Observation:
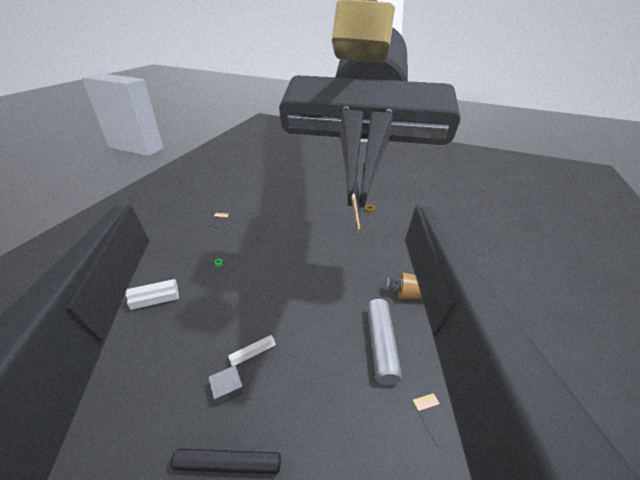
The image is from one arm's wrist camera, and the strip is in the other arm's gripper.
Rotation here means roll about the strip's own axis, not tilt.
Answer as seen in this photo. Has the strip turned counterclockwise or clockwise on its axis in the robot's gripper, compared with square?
counterclockwise

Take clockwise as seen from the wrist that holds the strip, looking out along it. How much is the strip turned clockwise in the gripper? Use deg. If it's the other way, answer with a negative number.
13.9

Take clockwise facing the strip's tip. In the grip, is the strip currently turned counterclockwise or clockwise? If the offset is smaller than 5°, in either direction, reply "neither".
counterclockwise
